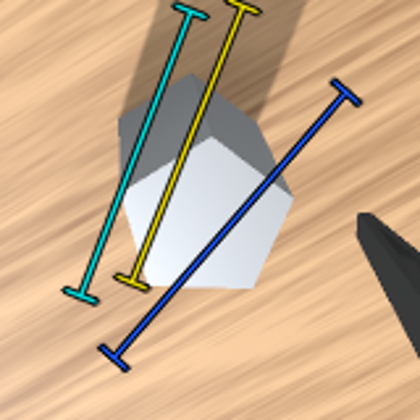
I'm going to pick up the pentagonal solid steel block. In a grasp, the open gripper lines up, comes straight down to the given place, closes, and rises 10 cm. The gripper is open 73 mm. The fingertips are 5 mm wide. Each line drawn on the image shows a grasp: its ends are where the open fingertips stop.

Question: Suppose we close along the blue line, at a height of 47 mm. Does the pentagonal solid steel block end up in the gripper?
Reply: No
